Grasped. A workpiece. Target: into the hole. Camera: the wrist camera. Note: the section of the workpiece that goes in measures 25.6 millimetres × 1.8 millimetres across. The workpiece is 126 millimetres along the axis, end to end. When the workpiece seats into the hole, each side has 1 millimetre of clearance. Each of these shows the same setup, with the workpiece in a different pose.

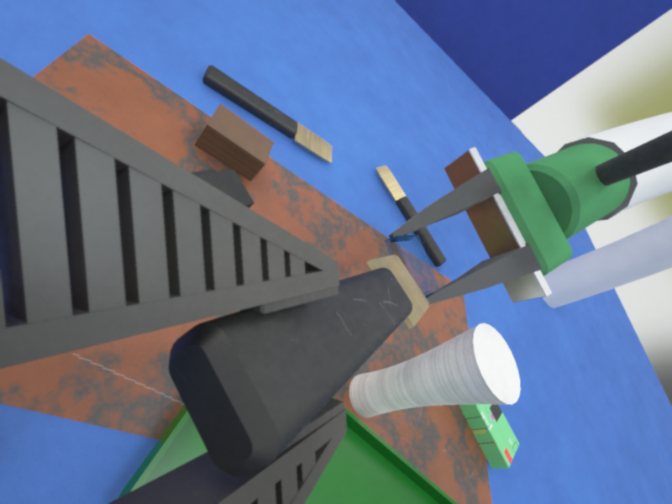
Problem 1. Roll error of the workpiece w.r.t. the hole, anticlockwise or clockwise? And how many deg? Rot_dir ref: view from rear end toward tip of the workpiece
Anticlockwise, 12°
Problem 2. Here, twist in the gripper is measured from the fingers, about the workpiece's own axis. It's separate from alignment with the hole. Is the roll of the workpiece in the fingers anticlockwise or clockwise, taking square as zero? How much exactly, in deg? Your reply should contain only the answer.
Anticlockwise, 32°
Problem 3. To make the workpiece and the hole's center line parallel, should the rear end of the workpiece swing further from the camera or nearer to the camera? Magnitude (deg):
Further, 11°
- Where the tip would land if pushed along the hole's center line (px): [414, 279]

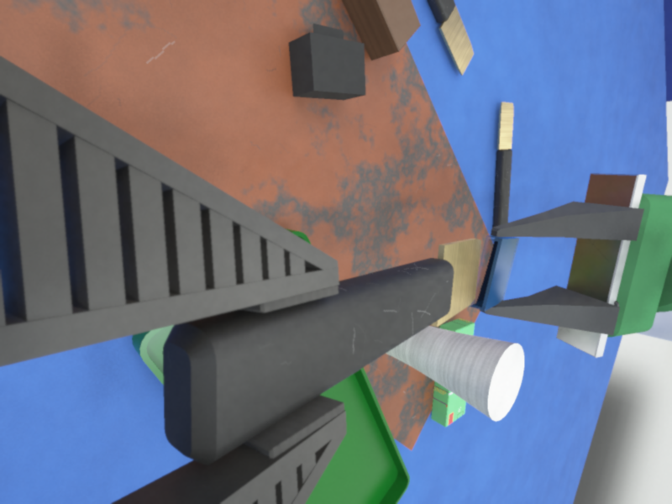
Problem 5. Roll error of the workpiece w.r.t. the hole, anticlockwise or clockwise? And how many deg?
Anticlockwise, 6°
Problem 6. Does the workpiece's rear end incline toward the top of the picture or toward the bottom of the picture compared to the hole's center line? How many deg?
Down, 3°
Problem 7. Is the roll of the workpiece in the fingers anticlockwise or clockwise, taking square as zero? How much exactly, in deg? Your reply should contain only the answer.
Clockwise, 8°
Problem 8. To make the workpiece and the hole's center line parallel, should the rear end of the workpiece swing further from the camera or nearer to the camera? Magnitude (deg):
Further, 1°
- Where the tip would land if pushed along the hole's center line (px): [479, 268]

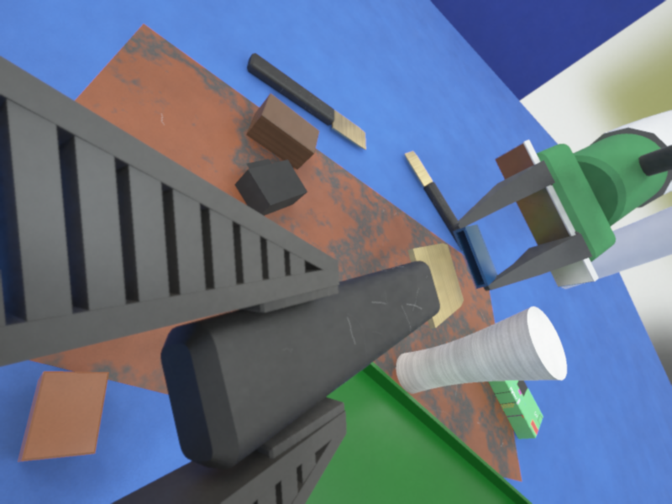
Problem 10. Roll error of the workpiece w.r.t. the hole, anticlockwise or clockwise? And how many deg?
Clockwise, 4°
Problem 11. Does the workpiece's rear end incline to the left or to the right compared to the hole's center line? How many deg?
Right, 1°
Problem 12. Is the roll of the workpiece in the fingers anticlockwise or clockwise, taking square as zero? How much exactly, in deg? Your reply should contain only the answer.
Anticlockwise, 14°
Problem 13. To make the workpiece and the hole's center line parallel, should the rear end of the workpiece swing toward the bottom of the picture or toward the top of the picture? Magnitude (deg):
Down, 2°
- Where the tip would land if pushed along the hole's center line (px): [470, 263]
